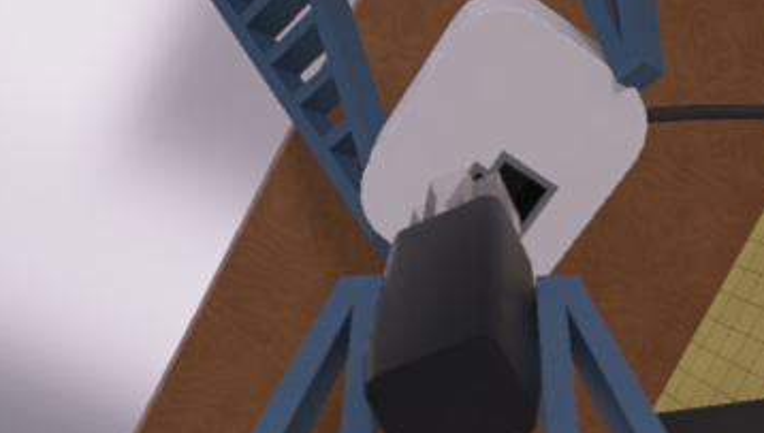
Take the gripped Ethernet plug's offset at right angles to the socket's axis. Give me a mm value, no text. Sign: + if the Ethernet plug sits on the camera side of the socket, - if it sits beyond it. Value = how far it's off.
3

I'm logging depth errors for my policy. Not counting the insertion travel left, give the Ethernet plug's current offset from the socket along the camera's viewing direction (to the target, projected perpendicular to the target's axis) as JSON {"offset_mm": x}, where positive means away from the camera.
{"offset_mm": -3}

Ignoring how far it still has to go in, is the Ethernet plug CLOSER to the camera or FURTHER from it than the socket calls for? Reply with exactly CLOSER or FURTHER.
CLOSER

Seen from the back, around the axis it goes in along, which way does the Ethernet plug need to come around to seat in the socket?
Counterclockwise

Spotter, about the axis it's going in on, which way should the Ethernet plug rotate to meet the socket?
Counterclockwise

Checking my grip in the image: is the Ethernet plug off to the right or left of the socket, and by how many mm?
Left, 5 mm

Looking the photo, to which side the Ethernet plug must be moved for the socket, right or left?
Right
